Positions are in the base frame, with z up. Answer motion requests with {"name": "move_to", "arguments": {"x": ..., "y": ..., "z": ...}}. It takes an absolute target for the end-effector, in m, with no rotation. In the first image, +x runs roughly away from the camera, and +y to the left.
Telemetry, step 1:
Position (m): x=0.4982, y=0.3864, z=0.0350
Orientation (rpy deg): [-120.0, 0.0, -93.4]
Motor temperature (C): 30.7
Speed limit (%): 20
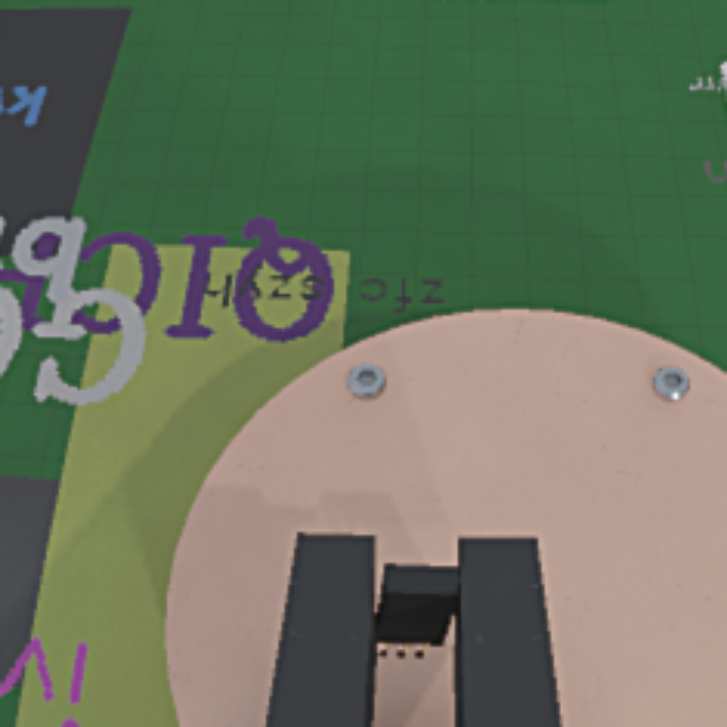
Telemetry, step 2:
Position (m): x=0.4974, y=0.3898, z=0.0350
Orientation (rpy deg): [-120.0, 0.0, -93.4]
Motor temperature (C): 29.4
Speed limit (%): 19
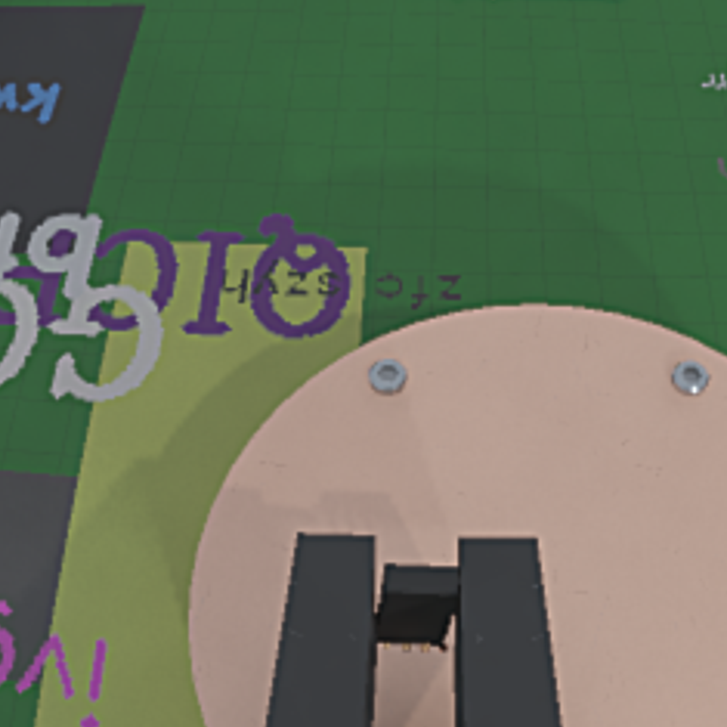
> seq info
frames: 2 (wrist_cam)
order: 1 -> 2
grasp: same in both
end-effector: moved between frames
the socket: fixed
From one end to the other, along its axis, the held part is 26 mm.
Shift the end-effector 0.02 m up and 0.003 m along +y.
{"name": "move_to", "arguments": {"x": 0.4974, "y": 0.3928, "z": 0.0550}}
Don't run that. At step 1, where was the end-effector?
x=0.4982, y=0.3864, z=0.0350
